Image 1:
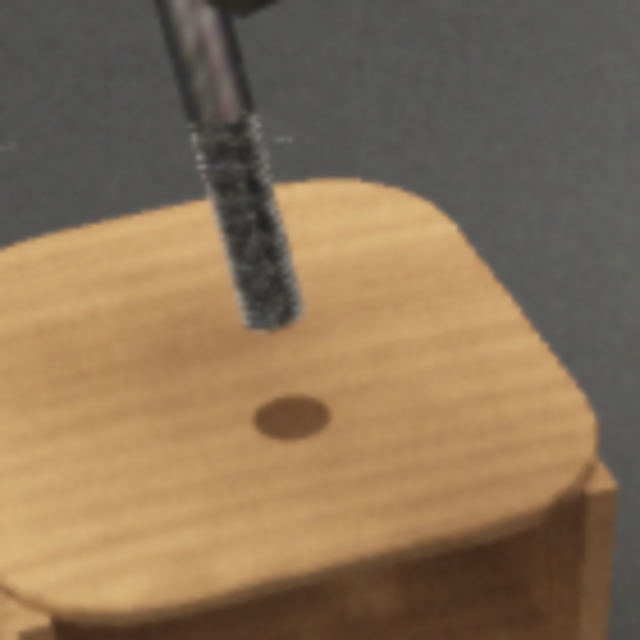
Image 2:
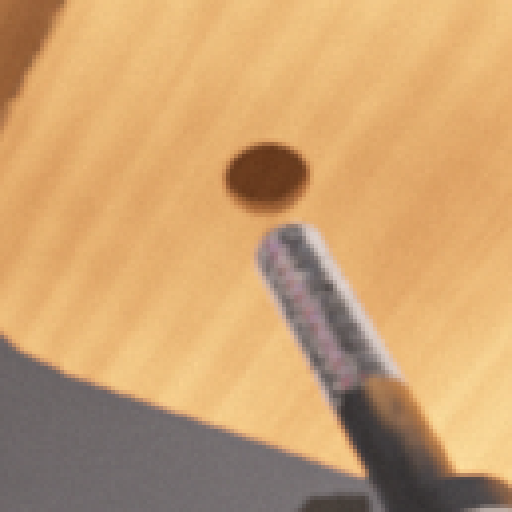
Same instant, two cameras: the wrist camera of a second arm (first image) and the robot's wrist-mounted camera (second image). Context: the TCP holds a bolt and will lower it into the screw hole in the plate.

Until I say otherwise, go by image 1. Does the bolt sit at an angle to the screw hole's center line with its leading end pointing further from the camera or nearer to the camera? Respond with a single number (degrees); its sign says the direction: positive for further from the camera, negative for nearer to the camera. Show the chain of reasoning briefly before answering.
If it were straight, the bolt would be seen about 58° from end-on
It's seen about 66° from end-on
Its tail end leans 66 - 58 = 8° further from the camera, so its leading end points nearer to the camera
Answer: -8
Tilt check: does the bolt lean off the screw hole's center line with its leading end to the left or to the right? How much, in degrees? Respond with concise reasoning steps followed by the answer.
Leading end at (274, 319)
30 mm back along its center line: (193, 9)
If it were straight, that would be at (245, 14)
The difference has a component of 52.9 px to the left
At about 12.41 px/mm, that's 52.9 / 12.41 = 4.3 mm
Its tail end leans asin(4.3 / 30) = 8° that way, so its leading end points to the right
Answer: right, 8°
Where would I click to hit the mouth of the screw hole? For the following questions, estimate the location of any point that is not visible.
(292, 417)
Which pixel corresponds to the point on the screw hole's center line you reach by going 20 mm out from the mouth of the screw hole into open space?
(275, 234)
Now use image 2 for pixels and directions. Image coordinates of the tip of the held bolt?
(287, 250)
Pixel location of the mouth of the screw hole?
(267, 179)
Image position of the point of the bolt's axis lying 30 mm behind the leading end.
(422, 494)
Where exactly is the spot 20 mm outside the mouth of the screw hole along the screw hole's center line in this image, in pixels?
(296, 324)
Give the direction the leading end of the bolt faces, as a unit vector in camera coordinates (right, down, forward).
[-0.36, -0.69, 0.63]
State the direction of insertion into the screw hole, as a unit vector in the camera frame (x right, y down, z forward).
[-0.17, -0.73, 0.67]
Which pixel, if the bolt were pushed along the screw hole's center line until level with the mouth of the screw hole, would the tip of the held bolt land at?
(271, 172)
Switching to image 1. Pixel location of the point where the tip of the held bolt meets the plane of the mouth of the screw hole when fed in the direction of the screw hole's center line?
(284, 419)
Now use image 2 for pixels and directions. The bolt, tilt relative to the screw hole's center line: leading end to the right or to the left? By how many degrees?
left, 11°
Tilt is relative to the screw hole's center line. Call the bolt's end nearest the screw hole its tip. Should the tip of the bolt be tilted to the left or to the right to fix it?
The tip should be tilted to the right.
